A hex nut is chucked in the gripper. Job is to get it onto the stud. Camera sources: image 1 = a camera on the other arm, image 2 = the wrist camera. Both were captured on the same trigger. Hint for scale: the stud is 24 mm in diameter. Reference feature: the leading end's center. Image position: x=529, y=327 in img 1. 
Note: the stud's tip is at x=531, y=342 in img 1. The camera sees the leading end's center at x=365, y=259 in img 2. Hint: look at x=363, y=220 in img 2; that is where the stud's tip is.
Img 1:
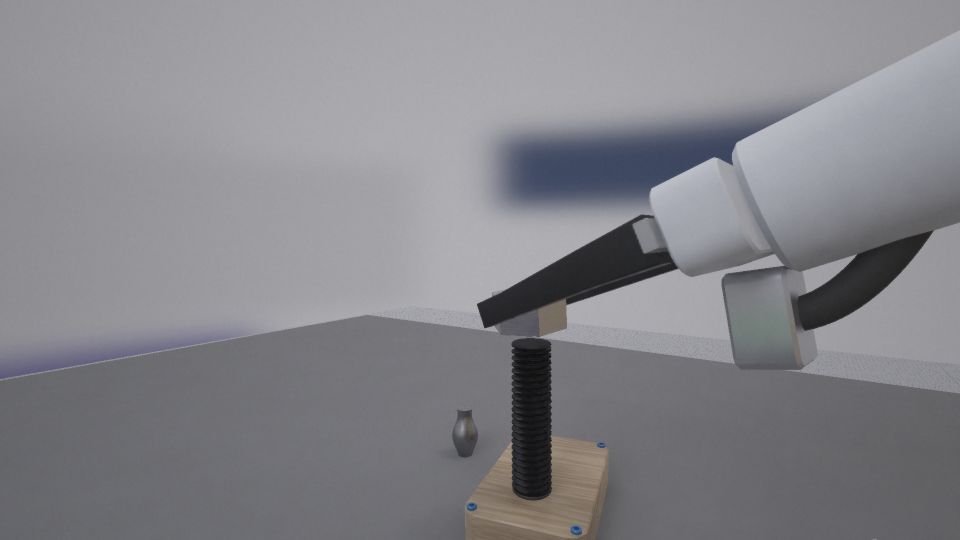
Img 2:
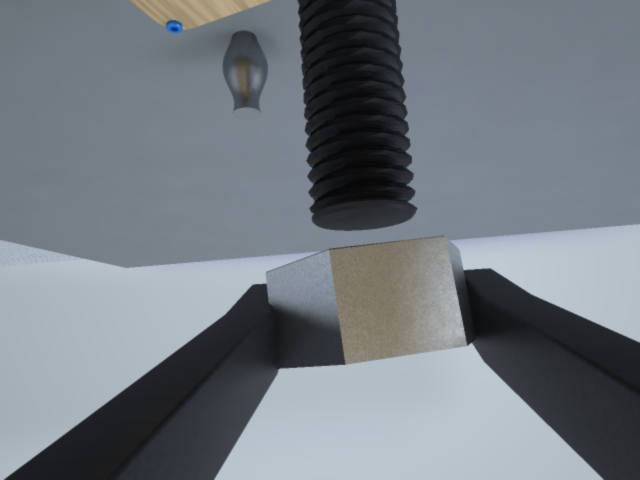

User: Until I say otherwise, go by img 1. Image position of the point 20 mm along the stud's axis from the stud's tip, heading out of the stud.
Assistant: x=531, y=308
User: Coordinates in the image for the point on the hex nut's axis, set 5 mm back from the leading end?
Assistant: x=528, y=318
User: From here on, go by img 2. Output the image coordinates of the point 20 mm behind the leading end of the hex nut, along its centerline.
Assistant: x=380, y=351
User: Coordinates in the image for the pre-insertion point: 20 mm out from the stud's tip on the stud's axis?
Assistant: x=370, y=311
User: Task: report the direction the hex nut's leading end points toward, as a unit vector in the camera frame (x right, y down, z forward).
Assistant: [-0.14, -0.97, 0.20]
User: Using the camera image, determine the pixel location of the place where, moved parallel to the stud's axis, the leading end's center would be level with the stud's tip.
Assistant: x=362, y=221
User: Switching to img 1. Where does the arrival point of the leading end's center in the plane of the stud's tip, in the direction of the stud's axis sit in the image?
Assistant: x=529, y=341
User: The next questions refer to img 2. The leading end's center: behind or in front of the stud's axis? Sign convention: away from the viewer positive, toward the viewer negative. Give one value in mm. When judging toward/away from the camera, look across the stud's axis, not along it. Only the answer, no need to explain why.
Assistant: 2
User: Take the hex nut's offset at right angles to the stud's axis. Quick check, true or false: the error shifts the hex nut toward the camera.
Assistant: False
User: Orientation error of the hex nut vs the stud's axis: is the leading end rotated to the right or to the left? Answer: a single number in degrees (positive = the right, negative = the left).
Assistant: -4.5
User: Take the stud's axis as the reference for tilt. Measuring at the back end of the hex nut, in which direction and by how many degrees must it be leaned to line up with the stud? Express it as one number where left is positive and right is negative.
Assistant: +4.5°
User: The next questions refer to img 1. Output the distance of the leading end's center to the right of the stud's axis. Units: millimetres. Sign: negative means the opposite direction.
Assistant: -1
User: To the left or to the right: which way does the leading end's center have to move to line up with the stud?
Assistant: right
